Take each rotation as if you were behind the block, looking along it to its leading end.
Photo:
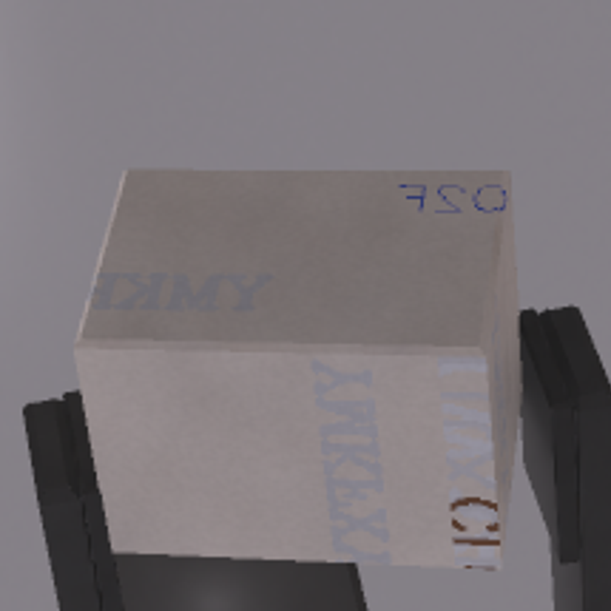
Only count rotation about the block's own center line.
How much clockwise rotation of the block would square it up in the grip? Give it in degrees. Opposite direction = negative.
18
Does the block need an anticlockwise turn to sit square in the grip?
no
